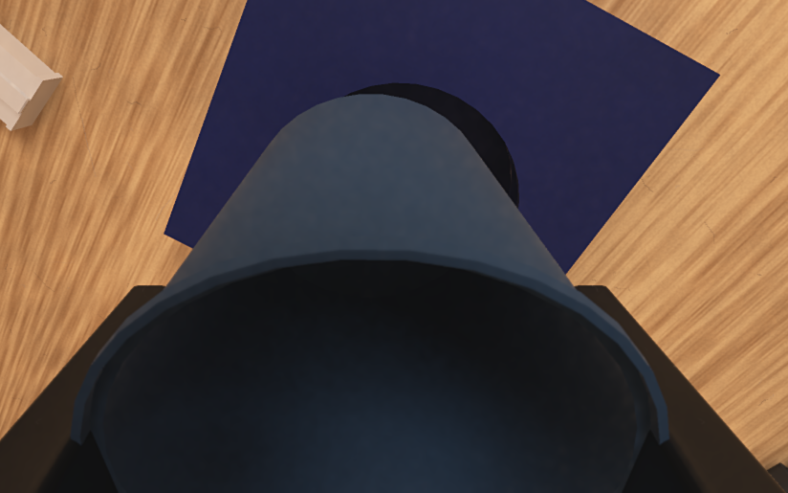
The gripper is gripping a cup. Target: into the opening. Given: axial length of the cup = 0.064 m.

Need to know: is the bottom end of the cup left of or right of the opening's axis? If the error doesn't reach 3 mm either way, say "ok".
Left
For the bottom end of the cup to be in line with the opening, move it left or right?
Right
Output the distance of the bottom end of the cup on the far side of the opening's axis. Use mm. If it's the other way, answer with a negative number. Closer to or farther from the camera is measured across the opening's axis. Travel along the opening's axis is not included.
-3.4
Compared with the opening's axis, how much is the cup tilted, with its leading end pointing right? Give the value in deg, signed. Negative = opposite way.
-9.4
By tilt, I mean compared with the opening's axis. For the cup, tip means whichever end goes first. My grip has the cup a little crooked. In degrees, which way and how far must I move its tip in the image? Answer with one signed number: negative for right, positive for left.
-9.4°
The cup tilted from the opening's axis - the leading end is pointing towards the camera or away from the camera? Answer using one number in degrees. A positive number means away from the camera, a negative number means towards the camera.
-6.7
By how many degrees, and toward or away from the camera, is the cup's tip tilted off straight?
6.7 degrees, toward the camera.
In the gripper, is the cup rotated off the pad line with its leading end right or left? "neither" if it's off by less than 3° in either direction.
neither
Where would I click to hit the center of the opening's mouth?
[398, 202]
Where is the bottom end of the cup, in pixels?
[370, 207]
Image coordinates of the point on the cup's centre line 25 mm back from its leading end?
[370, 275]
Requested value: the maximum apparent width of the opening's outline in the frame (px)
234
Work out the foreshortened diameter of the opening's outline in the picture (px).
218
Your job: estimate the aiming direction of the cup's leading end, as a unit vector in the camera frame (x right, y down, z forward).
[0.00, -0.50, 0.87]
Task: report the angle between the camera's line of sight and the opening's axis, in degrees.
21.2
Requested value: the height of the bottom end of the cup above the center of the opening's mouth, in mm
17.2
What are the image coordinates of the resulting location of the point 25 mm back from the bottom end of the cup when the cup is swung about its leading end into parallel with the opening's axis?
[352, 257]
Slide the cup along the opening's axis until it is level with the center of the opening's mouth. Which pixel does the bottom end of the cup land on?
[378, 183]
